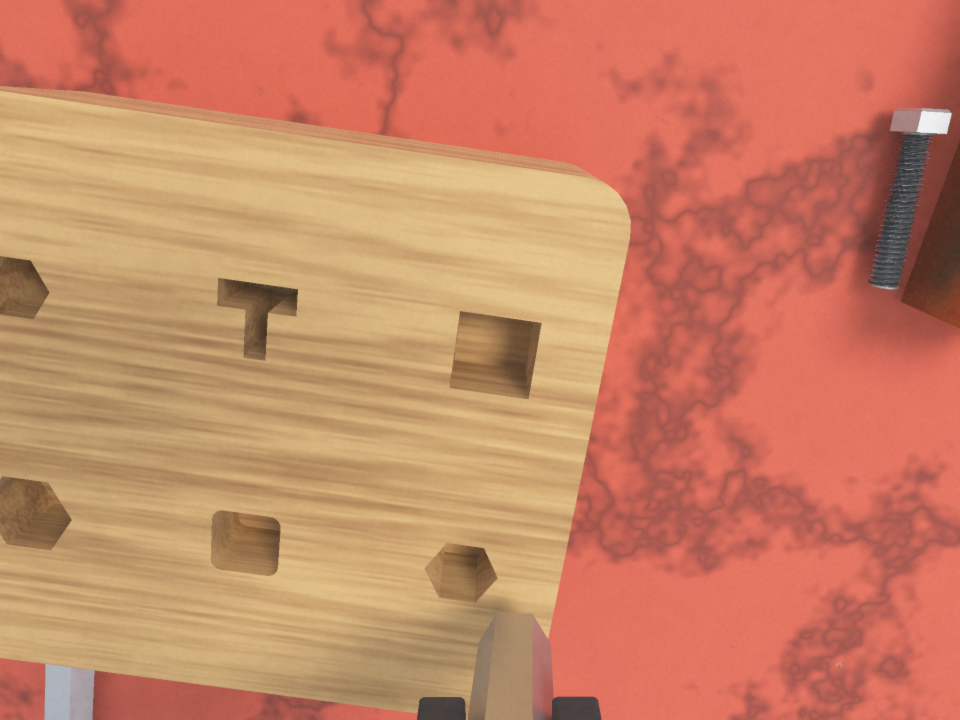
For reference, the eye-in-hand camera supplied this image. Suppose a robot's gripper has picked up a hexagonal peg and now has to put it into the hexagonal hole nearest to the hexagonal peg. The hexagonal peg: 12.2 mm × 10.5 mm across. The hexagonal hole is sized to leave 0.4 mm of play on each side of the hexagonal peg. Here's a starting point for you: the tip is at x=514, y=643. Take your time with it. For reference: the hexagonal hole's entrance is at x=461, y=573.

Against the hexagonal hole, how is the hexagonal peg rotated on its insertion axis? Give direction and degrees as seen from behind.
Anticlockwise 10°
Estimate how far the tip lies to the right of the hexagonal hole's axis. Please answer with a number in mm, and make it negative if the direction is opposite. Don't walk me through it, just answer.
9
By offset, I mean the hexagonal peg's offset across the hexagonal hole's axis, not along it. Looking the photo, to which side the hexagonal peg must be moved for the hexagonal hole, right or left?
Left
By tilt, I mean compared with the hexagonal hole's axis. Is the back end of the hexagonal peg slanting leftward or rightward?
It slants leftward.
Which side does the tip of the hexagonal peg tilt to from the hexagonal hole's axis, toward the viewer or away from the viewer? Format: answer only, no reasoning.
away
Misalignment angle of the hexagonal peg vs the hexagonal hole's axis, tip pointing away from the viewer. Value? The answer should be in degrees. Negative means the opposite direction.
11
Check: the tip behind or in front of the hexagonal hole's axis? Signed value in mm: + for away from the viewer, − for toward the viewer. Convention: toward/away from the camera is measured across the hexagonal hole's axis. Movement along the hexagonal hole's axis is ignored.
7
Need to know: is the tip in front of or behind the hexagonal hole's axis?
behind
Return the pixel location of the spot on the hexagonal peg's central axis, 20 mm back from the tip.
x=511, y=712
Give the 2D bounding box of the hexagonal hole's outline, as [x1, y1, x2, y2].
[426, 543, 496, 602]
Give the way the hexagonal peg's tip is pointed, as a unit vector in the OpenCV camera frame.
[0.07, -0.12, 0.99]
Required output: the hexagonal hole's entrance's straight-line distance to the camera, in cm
13.7 cm
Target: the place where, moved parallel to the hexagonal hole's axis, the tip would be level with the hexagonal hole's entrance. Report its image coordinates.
x=513, y=610
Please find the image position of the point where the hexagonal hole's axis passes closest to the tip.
x=458, y=603
